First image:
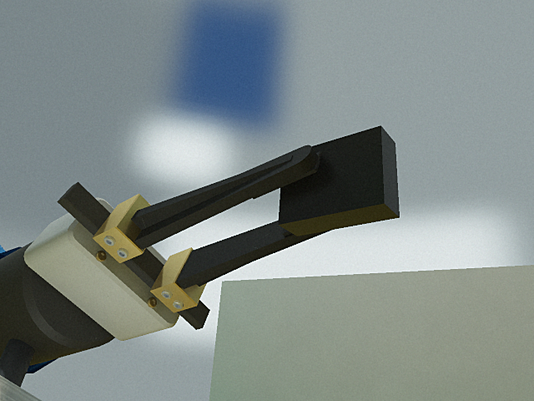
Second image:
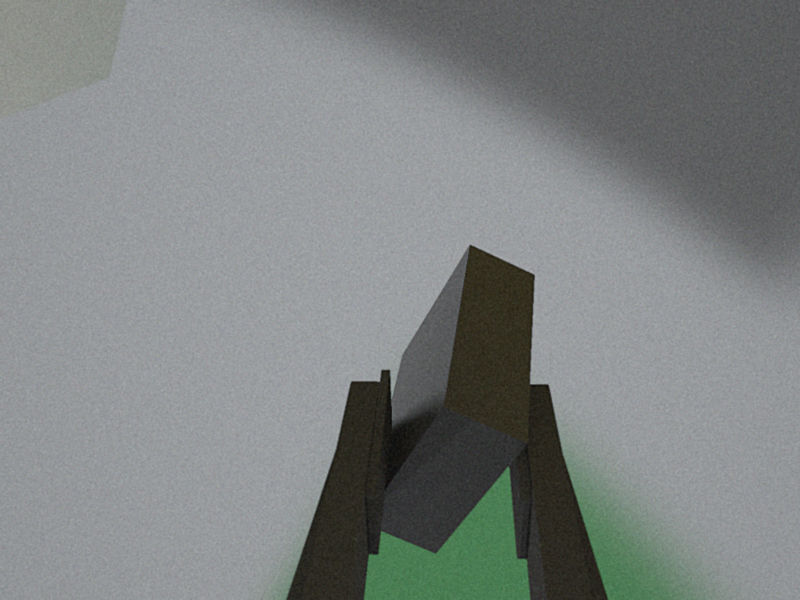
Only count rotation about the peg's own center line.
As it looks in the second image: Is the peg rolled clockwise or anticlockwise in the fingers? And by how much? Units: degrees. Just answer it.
clockwise, 25°
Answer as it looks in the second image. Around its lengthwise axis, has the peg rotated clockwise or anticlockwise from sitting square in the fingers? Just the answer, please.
clockwise
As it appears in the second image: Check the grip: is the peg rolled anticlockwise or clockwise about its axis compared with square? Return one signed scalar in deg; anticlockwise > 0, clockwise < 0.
-25
